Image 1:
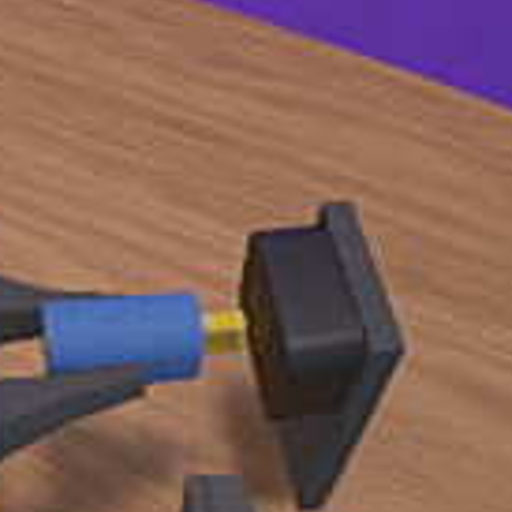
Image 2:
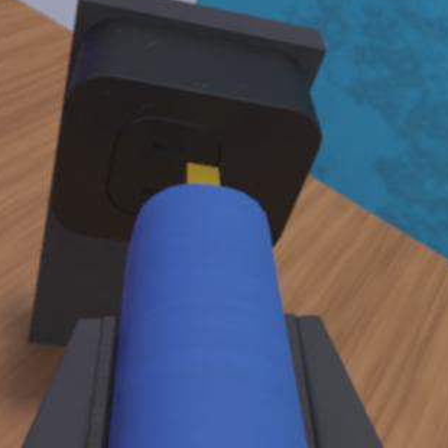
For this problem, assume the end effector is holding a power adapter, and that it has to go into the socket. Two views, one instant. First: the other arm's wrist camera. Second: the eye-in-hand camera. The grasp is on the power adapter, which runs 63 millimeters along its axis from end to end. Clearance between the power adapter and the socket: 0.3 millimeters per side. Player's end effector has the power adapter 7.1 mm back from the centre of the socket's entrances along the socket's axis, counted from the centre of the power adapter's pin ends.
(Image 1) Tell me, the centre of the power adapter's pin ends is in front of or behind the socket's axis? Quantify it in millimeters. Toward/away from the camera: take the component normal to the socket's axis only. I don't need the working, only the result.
5.2 mm in front

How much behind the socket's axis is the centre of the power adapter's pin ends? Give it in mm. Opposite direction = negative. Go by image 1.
-5.2

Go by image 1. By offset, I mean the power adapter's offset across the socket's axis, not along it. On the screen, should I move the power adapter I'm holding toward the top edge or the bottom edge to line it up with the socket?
top

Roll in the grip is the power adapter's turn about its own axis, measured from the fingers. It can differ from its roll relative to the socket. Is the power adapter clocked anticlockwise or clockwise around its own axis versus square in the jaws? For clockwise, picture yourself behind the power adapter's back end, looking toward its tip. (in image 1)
clockwise

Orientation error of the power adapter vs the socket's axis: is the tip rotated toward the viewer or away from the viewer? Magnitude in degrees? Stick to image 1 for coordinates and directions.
1.9° away

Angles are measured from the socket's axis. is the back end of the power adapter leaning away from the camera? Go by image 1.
no

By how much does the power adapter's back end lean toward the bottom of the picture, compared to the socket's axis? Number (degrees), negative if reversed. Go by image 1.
-1.5

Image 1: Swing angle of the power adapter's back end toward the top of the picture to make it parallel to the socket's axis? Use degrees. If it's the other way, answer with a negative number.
-1.5
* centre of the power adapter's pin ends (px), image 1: [241, 331]
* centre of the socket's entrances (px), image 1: [257, 315]
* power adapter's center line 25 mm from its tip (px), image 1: [165, 338]
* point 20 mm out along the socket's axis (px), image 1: [198, 323]
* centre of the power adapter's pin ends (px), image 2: [194, 191]
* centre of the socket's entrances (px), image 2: [162, 171]
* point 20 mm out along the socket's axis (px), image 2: [159, 240]
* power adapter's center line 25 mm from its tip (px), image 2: [197, 285]
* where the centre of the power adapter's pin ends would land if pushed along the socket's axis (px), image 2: [193, 169]
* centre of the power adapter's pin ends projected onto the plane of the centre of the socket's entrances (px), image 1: [263, 328]
